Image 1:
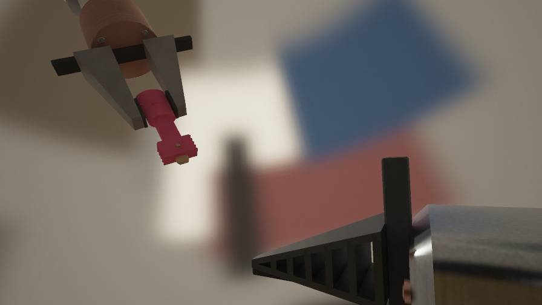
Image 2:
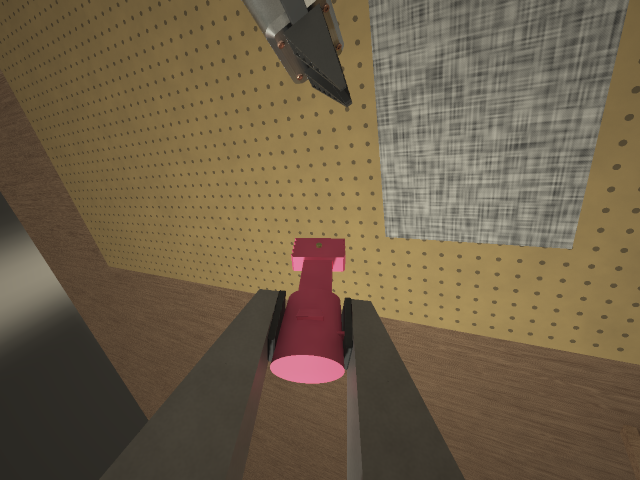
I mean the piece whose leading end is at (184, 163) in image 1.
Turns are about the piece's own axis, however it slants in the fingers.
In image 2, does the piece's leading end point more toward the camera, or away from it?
Away

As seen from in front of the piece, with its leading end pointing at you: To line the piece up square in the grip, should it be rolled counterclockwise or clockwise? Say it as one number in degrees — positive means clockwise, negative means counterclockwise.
-6.6
